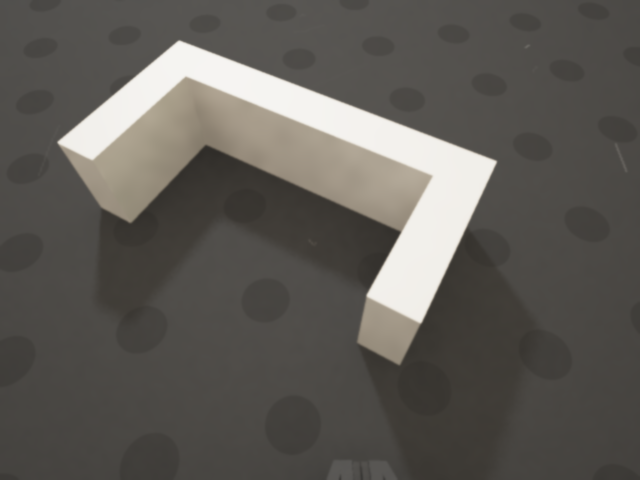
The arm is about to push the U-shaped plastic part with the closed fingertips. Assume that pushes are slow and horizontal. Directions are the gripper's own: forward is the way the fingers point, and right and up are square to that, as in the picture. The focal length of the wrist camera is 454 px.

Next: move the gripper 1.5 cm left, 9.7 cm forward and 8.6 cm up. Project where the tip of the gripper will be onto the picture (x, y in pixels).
(311, 104)

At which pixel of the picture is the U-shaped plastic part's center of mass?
(293, 167)

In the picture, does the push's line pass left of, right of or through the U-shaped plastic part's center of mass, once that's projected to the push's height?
Right of it

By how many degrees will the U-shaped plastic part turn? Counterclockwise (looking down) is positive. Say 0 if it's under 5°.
30
